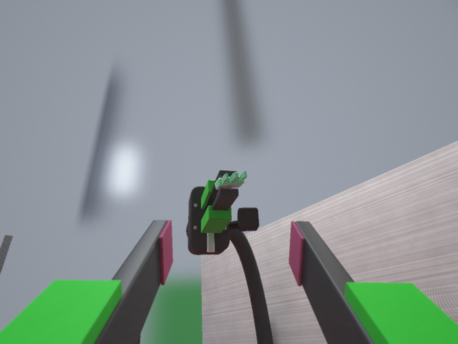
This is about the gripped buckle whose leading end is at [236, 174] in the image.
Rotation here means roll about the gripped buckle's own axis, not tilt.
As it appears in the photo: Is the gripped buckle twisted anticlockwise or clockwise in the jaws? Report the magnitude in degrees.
anticlockwise, 11.2°
